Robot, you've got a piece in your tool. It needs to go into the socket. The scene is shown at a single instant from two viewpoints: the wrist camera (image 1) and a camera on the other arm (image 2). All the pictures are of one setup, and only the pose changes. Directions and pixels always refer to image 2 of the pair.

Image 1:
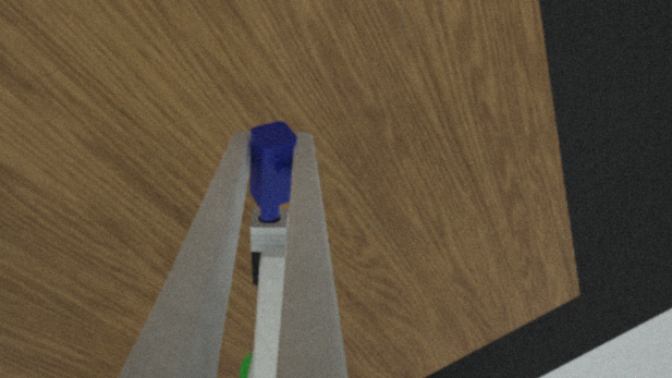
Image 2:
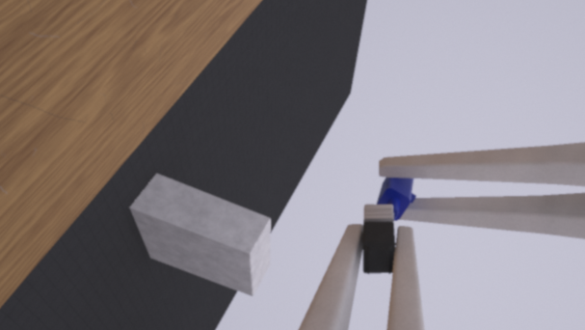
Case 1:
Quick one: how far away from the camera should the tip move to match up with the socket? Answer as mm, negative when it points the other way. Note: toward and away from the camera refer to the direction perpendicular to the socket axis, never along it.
-0.6
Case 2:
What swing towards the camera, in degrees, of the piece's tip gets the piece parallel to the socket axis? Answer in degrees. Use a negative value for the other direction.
-4
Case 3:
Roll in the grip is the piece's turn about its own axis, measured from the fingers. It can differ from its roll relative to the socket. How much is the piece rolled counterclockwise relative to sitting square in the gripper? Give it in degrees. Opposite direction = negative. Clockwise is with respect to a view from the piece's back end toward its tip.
29
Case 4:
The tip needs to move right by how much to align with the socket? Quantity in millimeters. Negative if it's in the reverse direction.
-3.9
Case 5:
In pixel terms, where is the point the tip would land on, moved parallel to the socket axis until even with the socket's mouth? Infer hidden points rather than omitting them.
[390, 220]

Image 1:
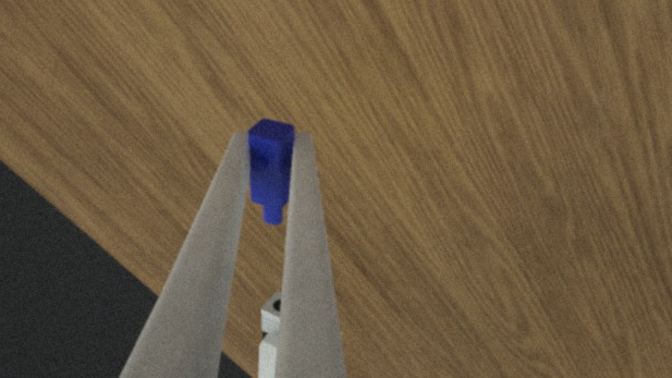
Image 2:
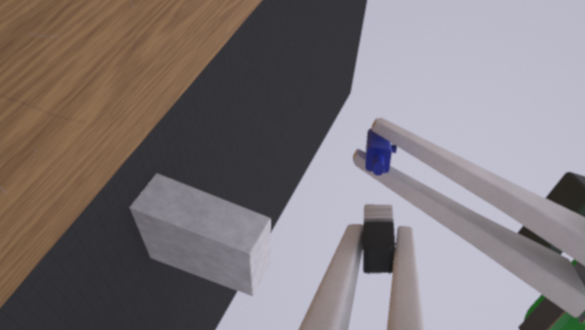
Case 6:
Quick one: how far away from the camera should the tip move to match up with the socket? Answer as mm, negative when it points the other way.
3.1
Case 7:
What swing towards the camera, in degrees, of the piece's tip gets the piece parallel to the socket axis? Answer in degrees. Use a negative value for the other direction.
0
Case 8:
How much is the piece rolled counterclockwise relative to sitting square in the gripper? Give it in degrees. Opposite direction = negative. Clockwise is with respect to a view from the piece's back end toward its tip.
-24
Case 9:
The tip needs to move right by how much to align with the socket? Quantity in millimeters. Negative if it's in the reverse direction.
-0.2
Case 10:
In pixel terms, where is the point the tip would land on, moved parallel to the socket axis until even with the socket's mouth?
[379, 210]

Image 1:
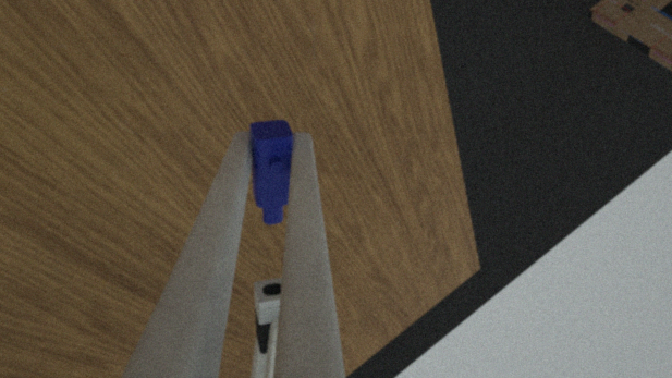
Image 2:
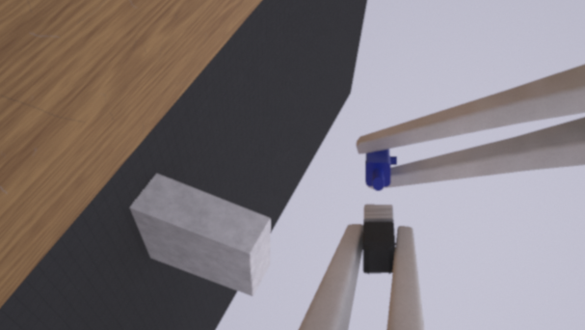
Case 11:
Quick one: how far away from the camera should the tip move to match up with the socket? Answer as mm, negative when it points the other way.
-0.4
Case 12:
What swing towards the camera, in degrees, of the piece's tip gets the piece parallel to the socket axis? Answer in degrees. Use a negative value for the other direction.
0
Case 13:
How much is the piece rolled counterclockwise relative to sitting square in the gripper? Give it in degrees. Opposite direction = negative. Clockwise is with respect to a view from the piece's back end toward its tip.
14
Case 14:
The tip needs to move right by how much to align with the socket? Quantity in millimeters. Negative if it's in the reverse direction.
-0.1
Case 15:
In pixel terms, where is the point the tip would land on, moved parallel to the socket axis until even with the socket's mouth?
[378, 220]

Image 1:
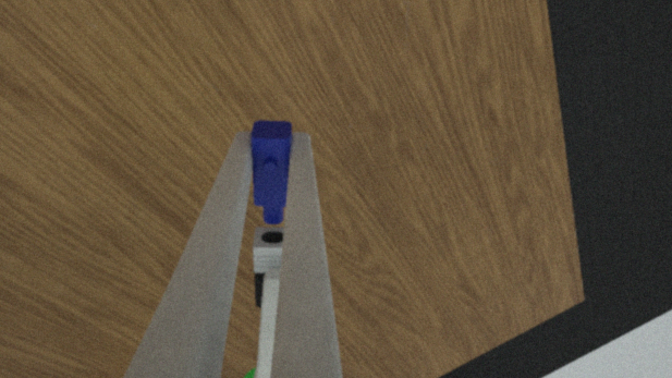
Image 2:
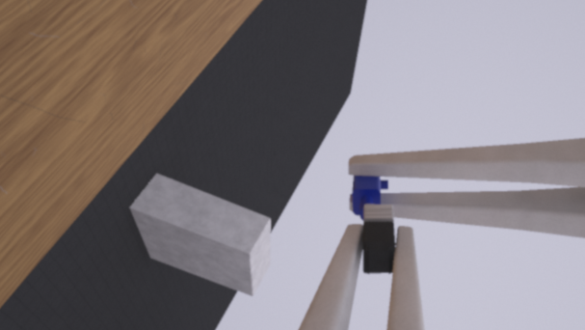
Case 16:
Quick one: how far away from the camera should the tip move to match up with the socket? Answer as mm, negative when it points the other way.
0.1
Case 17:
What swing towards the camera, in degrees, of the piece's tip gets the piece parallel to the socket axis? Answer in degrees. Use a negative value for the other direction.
0
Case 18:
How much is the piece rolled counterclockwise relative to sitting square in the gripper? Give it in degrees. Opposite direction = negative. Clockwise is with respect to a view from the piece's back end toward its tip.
-1
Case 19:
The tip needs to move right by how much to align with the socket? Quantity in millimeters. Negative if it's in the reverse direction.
3.9
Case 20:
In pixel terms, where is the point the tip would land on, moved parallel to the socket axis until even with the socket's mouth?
[366, 218]
